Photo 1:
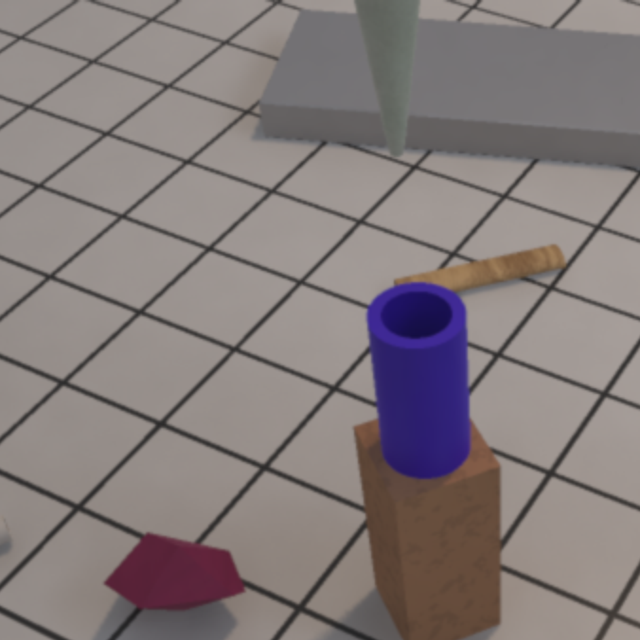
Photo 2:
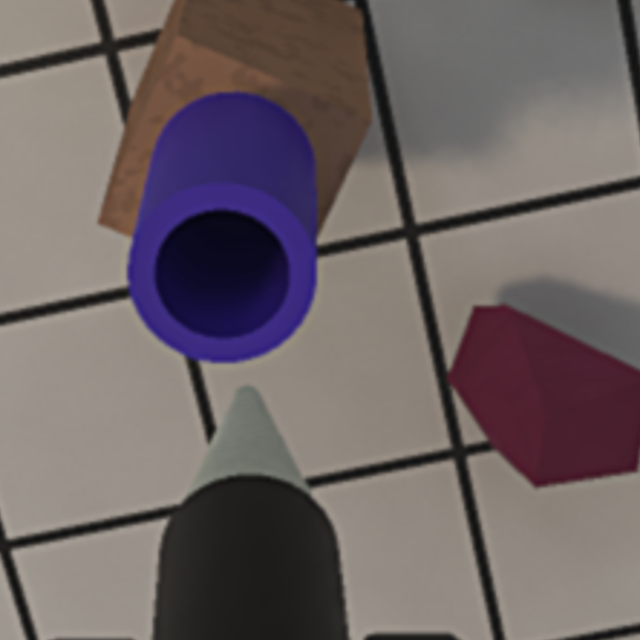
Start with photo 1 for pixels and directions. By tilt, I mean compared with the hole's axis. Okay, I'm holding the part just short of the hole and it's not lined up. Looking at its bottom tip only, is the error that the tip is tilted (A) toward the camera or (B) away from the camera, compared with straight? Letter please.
B
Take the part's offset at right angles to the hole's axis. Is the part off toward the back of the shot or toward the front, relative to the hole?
Toward the front
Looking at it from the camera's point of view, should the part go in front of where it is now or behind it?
behind
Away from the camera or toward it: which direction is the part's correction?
Away from the camera.
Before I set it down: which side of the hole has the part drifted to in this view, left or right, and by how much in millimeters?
Left, 1.3 millimeters
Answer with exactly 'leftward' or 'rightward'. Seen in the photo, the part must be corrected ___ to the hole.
rightward
